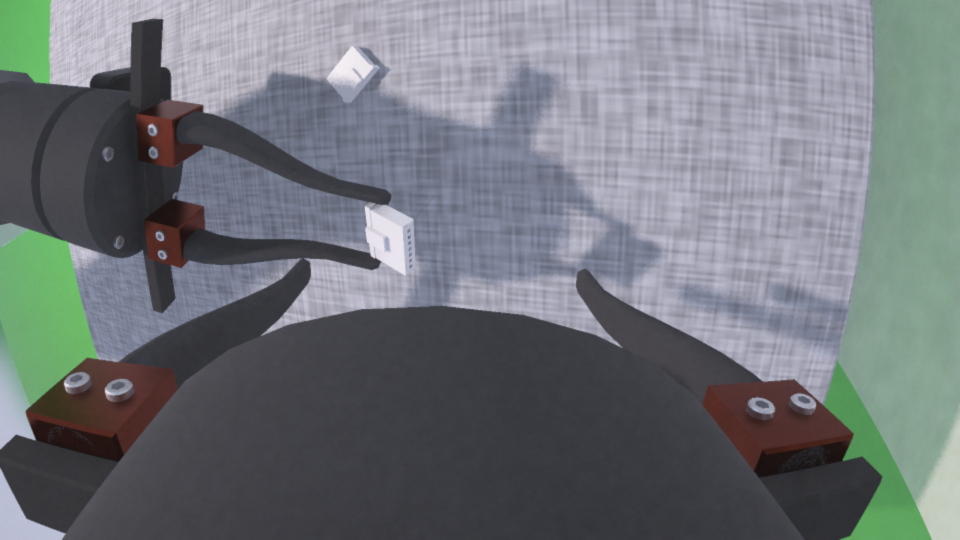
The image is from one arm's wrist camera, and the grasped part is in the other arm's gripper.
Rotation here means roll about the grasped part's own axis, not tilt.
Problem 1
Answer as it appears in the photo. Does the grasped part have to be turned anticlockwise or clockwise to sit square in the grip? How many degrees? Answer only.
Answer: Clockwise, 16°
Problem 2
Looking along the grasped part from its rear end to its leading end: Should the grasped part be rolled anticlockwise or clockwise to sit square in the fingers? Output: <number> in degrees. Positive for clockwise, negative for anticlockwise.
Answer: -16
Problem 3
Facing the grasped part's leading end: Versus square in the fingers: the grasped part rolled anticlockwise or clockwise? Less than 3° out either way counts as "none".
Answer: Anticlockwise
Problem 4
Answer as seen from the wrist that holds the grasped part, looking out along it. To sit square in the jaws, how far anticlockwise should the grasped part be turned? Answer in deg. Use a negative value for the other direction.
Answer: +16
